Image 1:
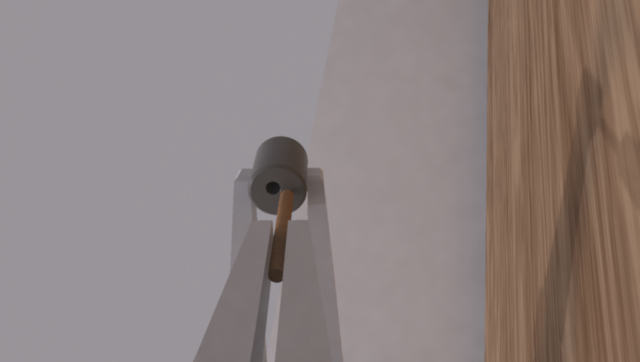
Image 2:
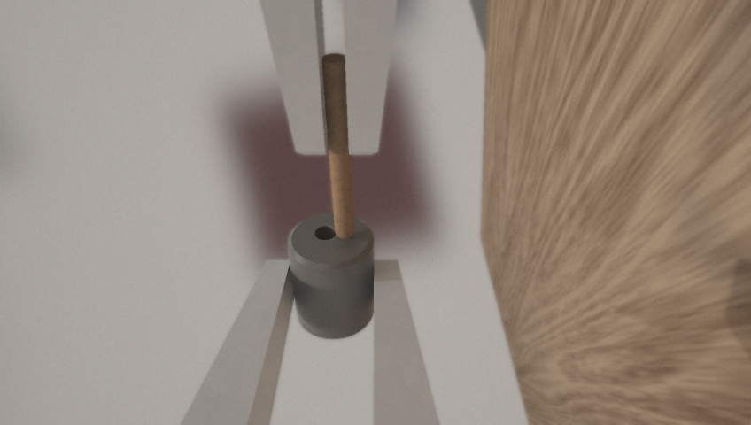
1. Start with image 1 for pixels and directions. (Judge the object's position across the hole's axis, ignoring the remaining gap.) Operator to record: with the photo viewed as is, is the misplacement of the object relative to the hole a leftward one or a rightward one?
Rightward
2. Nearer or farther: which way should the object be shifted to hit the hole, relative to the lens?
Nearer
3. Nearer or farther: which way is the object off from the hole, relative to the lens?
Farther
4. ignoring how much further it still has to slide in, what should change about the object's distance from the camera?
make it closer
